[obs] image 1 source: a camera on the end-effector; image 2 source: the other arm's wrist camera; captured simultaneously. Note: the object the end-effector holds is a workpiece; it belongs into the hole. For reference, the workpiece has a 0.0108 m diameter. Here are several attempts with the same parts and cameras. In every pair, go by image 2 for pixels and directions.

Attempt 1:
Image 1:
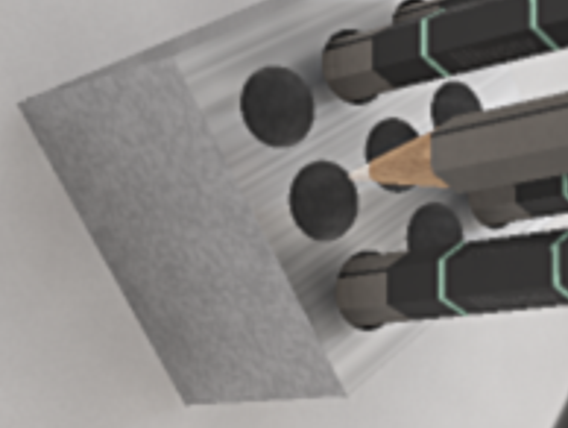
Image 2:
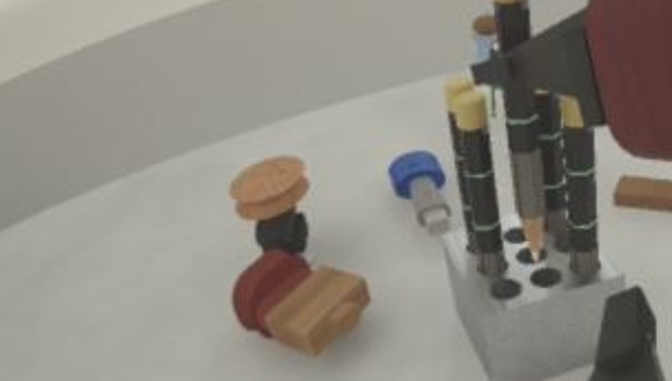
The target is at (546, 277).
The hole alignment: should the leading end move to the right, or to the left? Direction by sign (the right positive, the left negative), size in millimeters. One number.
2.9

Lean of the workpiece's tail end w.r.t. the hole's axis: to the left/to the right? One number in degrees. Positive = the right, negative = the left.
0

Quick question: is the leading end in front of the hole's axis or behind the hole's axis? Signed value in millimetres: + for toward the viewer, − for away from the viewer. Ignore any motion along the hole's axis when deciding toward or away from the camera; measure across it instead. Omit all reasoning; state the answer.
1.6

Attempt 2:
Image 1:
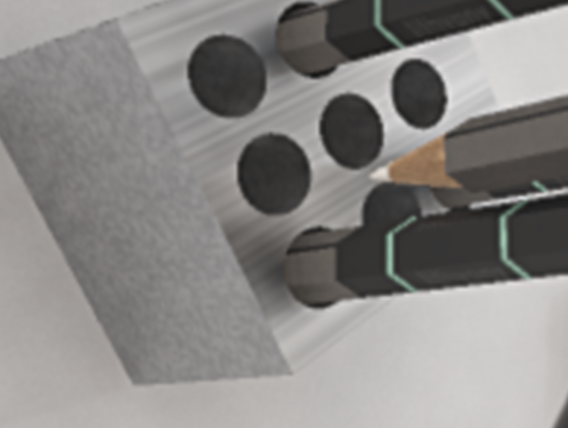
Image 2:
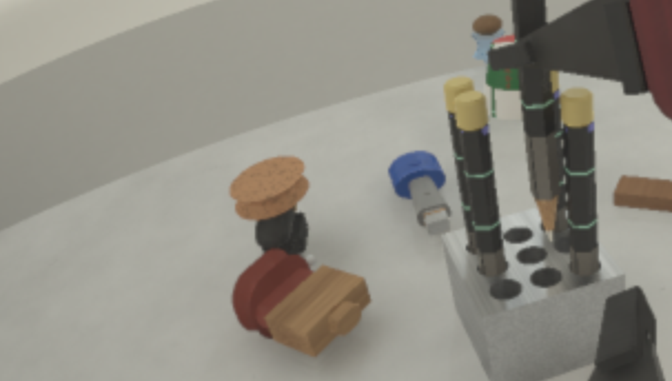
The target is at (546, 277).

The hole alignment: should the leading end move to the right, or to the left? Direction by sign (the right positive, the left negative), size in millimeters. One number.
-3.0

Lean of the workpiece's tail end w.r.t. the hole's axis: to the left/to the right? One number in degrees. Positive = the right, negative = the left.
-1

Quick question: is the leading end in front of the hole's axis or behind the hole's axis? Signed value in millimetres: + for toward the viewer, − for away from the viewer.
-8.2

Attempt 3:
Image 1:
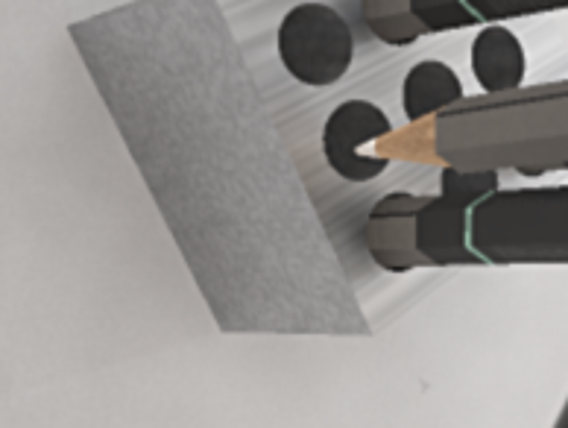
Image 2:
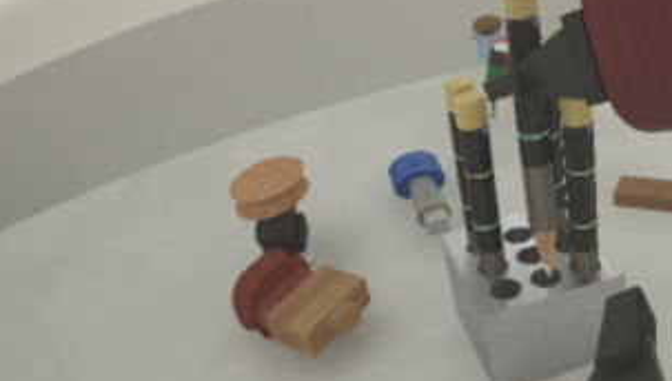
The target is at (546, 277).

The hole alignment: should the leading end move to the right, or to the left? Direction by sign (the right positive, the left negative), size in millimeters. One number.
-1.4

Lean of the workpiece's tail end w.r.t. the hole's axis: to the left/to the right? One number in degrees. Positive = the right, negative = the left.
-1

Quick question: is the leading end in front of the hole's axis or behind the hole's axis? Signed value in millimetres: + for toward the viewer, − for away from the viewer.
2.2

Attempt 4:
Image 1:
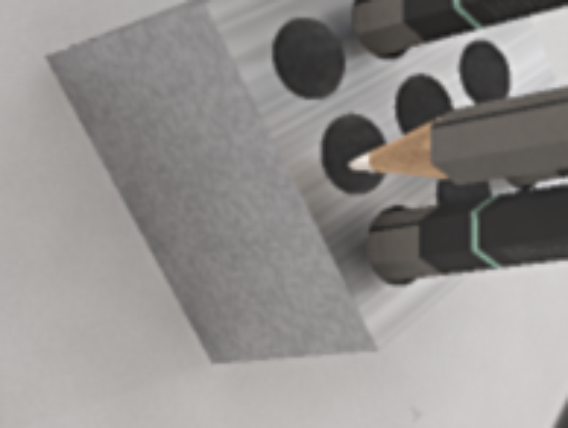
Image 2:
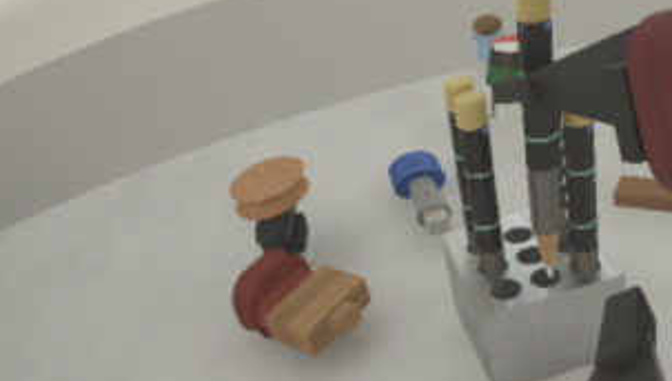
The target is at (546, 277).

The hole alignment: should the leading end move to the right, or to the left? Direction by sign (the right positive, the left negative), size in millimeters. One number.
-1.5

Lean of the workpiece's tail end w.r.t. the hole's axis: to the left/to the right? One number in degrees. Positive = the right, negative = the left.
1

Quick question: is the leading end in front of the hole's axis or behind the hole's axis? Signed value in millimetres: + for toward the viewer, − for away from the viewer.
3.0
